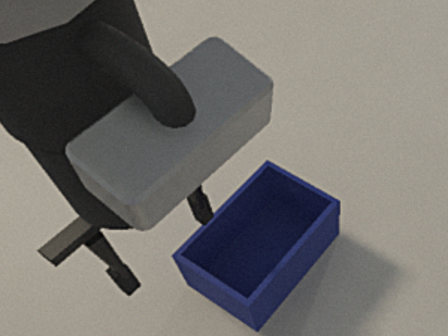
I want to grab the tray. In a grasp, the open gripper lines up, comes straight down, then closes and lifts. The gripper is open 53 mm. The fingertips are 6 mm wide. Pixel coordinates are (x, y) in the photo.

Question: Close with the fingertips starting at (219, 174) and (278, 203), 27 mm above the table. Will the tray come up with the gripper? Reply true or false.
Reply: true
